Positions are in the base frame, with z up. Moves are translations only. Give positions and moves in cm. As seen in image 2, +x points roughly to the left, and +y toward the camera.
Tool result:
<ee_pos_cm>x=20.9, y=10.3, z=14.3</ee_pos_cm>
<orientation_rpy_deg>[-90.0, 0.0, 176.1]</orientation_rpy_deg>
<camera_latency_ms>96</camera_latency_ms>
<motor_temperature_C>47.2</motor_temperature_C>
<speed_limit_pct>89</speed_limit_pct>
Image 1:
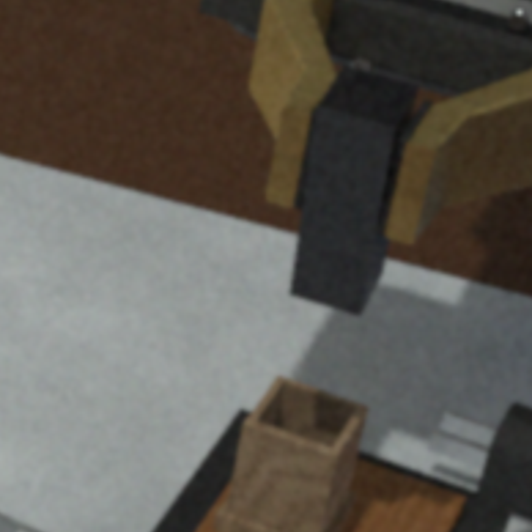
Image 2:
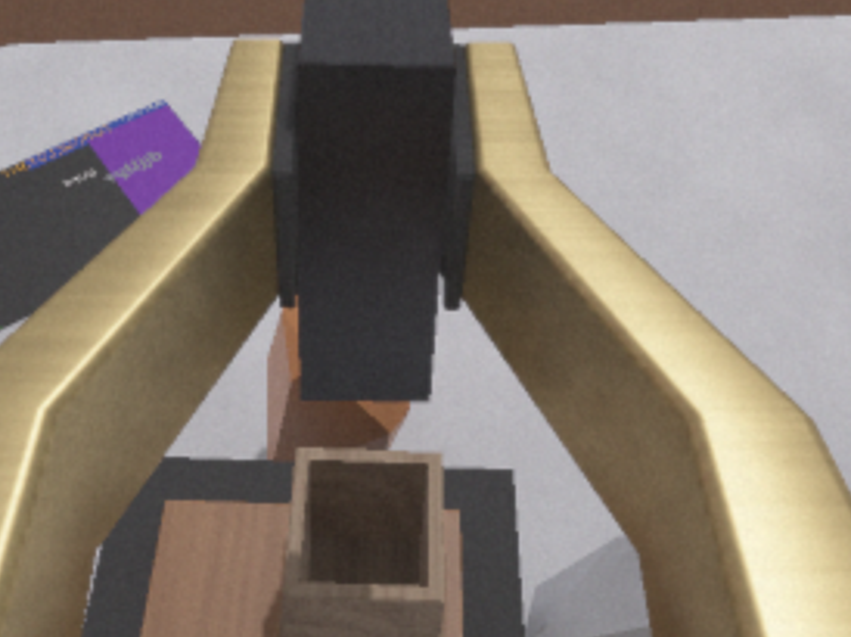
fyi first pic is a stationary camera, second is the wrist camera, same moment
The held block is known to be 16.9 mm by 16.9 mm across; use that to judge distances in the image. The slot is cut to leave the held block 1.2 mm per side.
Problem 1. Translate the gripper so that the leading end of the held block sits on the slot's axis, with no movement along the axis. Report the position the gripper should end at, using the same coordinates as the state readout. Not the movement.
x=20.9, y=10.7, z=14.3

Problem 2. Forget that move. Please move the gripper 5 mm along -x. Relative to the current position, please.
x=-0.5, y=0.0, z=0.0

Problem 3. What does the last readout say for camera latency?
96 ms
